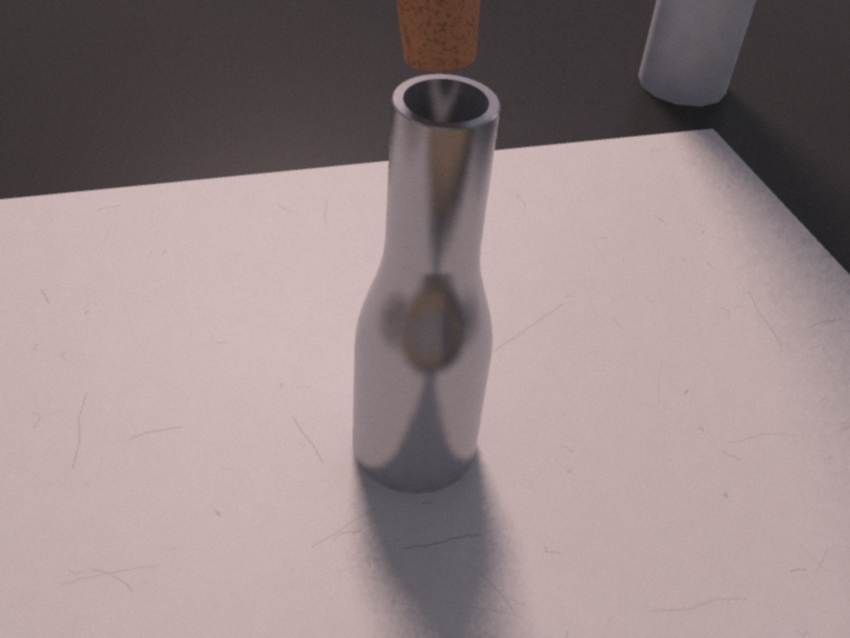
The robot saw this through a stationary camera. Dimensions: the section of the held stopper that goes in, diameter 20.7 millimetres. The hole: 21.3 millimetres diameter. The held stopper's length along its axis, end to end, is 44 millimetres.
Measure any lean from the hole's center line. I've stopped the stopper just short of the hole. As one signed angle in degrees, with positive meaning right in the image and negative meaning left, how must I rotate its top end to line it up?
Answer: 6°
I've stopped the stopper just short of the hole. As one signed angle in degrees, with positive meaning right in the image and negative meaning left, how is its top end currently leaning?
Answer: -6°
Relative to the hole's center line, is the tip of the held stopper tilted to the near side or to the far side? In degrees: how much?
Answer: Near side, 4°
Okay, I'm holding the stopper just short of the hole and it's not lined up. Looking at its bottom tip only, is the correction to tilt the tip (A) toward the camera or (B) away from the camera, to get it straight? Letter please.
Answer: B
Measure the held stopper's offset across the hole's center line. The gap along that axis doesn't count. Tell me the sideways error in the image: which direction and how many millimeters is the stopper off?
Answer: Left, 2.4 mm
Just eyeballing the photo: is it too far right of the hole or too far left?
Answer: It's too far left.
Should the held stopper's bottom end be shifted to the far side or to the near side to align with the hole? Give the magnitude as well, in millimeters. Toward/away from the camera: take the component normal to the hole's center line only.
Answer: Near side, 3.0 mm
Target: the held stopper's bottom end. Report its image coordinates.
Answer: [440, 56]
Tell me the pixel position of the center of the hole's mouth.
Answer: [446, 100]
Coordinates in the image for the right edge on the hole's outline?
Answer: [489, 103]
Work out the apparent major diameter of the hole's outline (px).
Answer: 86 px
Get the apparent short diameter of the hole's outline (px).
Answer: 43 px
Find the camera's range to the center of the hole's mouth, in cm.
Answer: 23.1 cm
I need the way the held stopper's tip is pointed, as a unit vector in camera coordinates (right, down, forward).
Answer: [0.04, 0.78, 0.63]
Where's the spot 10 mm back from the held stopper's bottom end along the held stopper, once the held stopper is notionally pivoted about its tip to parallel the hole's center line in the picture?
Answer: [443, 16]
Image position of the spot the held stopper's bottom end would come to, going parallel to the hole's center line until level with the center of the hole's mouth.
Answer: [436, 93]
